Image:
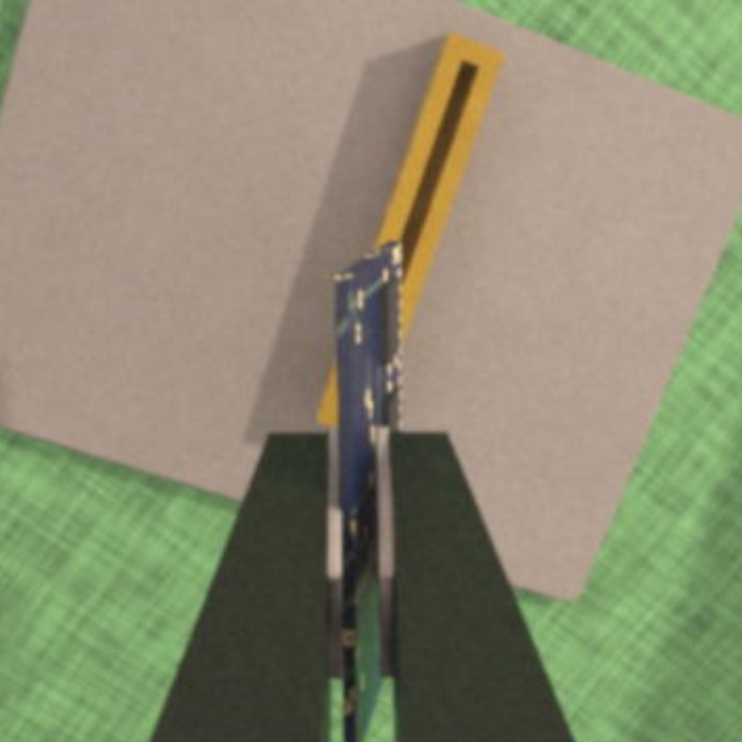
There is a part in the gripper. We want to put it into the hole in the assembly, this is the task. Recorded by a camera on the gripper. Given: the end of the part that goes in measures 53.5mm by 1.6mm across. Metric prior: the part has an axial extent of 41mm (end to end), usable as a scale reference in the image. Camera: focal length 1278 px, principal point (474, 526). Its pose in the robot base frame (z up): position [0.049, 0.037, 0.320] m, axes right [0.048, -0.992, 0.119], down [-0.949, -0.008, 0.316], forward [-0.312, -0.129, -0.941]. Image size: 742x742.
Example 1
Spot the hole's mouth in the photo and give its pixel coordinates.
(407, 244)

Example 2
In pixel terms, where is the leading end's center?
(395, 441)

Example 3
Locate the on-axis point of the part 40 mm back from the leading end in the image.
(348, 530)

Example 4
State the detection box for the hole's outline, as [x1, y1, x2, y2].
[340, 59, 479, 415]

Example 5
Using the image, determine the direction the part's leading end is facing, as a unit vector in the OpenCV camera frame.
[0.07, -0.30, 0.95]

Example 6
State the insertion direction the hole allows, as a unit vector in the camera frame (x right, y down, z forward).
[-0.12, -0.32, 0.94]

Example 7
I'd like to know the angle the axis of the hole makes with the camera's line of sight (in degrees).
7°

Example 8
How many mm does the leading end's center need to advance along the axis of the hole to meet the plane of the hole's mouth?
Unclear when looking along the axis: about 13 to 33 mm. A look from the side would settle it.

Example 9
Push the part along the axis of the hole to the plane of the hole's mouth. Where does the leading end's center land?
(385, 398)

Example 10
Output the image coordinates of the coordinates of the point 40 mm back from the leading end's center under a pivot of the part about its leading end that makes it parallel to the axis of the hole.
(418, 536)

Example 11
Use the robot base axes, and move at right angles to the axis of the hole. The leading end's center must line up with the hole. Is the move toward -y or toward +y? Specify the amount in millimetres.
-y, 3 mm

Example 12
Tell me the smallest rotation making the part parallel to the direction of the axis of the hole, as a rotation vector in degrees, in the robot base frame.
[11, 0, 0]

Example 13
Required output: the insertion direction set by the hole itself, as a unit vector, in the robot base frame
[0.00, 0.00, -1.00]

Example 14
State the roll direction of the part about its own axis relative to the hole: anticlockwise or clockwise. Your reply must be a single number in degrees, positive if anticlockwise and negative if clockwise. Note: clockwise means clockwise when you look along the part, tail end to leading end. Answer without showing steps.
20

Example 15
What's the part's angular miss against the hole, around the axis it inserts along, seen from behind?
20 degrees counterclockwise

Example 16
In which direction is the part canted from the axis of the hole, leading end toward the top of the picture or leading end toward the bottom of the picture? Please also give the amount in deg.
down, 1°

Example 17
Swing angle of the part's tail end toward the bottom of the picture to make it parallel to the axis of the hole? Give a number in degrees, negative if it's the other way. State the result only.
1

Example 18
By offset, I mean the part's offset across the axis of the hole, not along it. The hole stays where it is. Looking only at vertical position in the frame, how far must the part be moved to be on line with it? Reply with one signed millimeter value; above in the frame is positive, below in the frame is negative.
+23 mm

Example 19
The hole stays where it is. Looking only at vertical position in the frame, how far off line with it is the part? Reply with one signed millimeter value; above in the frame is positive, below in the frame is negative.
-23 mm

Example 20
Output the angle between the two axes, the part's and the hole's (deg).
11°
